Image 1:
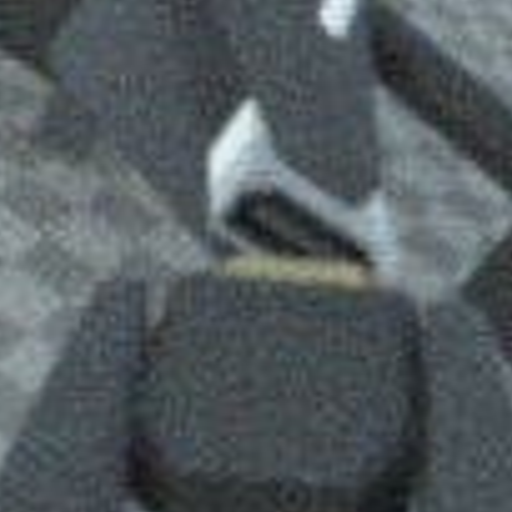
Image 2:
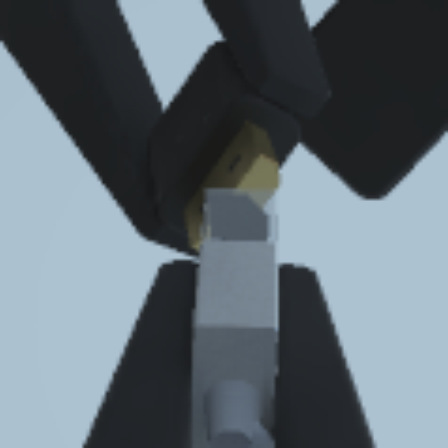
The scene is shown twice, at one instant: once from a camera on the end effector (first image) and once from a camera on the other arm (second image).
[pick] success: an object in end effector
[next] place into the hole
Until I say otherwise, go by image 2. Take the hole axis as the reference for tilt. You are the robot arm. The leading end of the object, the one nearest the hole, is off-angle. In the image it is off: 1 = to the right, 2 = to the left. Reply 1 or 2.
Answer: 1
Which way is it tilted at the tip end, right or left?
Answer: right
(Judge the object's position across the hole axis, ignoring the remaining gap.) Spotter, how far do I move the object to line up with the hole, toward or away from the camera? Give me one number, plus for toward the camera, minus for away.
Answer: +1.6 mm
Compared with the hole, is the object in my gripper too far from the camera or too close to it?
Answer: It's too far from the camera.
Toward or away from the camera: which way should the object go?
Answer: Toward the camera
